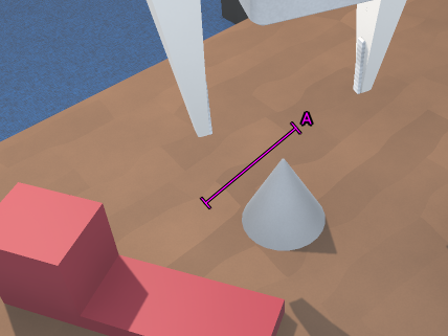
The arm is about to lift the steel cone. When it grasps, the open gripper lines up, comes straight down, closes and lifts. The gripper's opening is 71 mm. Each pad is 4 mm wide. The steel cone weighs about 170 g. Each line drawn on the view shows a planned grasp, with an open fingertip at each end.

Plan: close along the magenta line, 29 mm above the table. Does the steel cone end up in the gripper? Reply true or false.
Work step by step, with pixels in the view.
Open fingertips: (205, 203) and (295, 128)
Way in: clear.
Between the pads: nothing. They close 10 mm to the side of it.
Answer: false
